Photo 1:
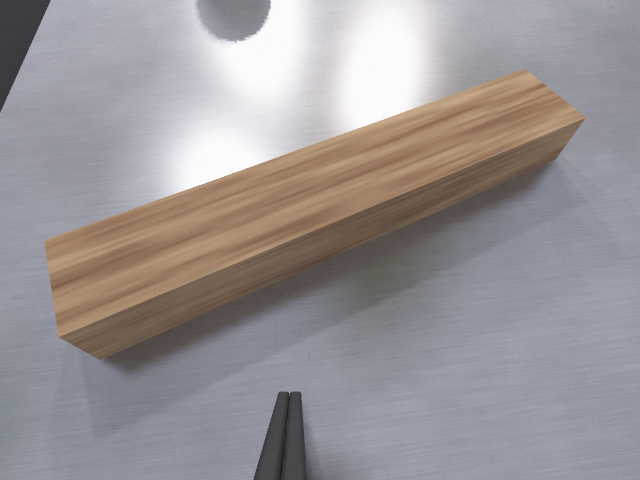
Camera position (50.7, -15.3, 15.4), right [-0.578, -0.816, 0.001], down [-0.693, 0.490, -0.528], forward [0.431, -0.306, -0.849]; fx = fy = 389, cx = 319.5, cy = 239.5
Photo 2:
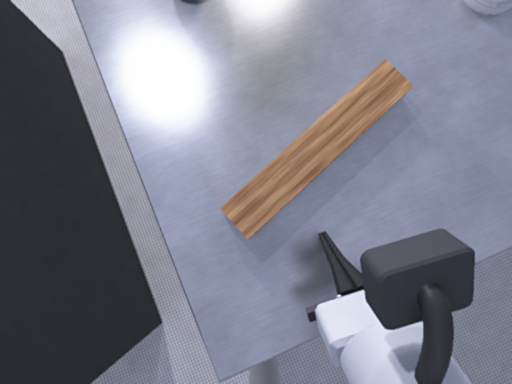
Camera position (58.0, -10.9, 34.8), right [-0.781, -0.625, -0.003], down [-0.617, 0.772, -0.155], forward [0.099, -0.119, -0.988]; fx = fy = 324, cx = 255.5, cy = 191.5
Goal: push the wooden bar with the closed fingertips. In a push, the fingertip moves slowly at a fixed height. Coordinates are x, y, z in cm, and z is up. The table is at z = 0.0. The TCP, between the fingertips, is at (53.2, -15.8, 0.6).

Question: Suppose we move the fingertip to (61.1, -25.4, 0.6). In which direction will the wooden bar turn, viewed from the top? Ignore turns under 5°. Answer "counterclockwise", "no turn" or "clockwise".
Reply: no turn
